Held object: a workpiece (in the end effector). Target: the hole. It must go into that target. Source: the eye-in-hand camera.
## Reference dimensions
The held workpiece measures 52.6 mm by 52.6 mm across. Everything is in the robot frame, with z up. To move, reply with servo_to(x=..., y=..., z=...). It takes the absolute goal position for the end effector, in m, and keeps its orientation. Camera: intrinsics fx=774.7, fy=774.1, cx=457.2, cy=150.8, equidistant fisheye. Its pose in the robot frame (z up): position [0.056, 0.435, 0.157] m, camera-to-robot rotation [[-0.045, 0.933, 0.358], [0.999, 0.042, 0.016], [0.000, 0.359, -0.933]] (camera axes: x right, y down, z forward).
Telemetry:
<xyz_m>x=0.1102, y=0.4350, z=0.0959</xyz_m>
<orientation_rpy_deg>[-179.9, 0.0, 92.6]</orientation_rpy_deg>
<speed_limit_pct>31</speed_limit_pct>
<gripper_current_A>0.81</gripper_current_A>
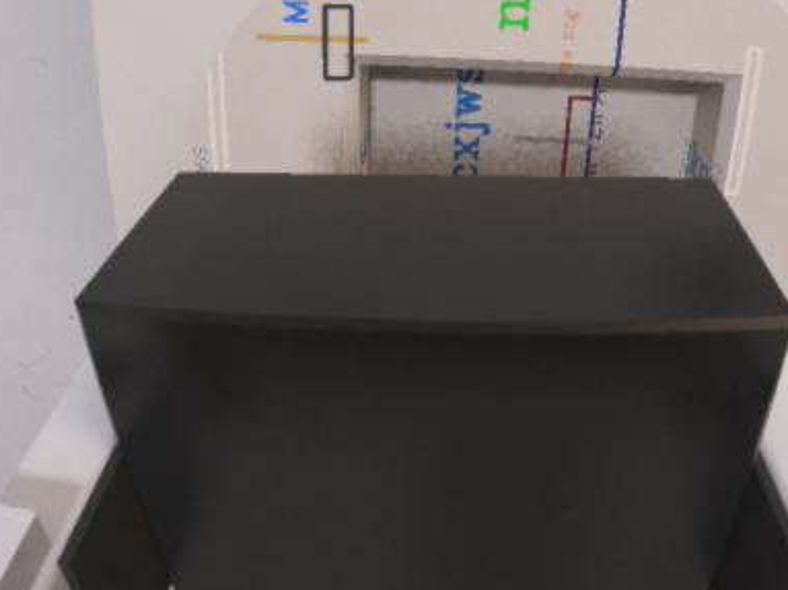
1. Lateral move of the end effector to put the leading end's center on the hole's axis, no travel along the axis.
servo_to(x=0.1103, y=0.4481, z=0.0959)
